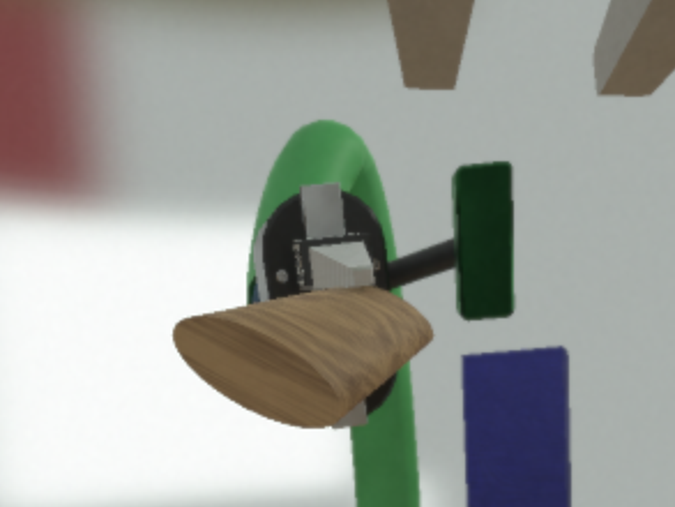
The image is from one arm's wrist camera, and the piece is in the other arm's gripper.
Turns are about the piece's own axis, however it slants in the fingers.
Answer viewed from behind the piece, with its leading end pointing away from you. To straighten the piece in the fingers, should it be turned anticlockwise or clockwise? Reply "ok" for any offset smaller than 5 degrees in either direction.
Clockwise
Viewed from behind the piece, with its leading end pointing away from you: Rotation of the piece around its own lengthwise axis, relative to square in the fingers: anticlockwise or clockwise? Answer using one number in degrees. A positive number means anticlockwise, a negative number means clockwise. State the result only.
31
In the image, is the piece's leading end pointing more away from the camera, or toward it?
Toward
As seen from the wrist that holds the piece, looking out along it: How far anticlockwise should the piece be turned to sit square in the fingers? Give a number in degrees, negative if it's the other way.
-31
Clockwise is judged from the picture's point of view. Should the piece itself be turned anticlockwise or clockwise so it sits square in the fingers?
Anticlockwise
